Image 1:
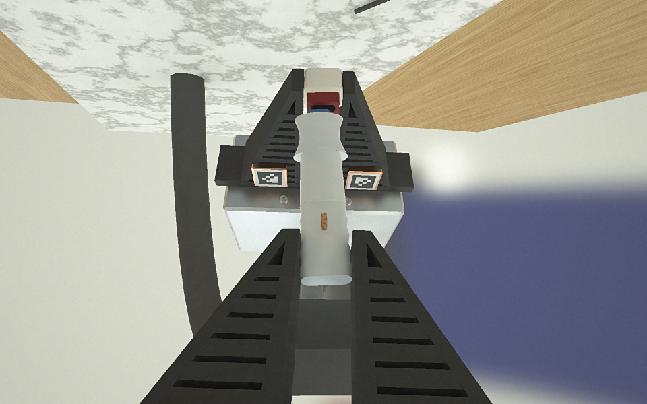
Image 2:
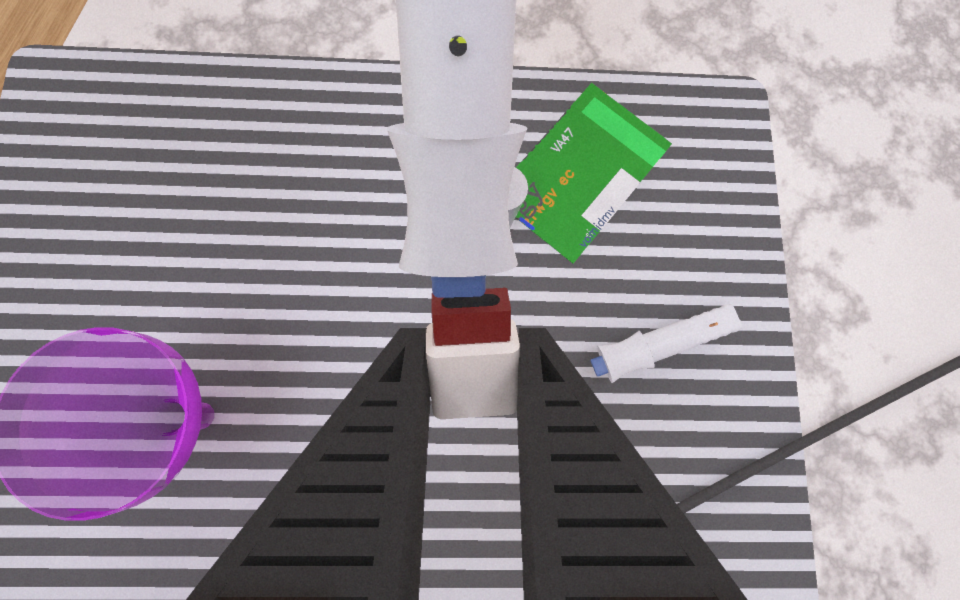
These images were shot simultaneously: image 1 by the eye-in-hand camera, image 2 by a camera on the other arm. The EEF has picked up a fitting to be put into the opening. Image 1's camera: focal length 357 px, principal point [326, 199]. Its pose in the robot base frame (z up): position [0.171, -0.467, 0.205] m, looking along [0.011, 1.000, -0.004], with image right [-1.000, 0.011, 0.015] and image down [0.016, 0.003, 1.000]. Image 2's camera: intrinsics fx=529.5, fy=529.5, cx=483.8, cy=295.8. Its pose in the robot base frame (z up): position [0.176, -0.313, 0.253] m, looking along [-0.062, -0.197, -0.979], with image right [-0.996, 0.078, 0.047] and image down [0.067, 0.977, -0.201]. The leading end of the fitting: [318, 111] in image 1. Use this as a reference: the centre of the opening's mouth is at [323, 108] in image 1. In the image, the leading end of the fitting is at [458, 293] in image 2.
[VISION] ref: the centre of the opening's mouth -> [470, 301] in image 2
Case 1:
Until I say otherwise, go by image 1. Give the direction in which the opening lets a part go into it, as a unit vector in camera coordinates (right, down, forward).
[0.00, -0.74, 0.67]
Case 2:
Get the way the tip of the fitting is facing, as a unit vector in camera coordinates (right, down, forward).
[-0.04, -0.74, 0.67]
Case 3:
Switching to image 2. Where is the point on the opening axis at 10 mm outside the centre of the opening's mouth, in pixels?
[468, 247]
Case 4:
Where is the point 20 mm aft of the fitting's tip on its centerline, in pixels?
[457, 175]
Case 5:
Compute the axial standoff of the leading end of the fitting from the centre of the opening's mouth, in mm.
1.7
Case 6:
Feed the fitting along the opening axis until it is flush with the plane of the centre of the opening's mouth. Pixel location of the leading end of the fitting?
[459, 301]
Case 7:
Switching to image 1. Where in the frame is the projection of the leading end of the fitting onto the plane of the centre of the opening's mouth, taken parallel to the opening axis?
[318, 108]
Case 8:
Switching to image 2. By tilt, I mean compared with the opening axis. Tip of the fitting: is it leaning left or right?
Left.
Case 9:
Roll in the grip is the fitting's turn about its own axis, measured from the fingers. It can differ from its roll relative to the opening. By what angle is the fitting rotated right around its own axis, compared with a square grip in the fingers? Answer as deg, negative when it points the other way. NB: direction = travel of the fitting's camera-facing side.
0.0
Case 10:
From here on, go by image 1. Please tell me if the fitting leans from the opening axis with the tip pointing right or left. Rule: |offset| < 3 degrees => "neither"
neither
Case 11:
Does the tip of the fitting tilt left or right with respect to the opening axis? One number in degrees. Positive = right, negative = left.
-2.2
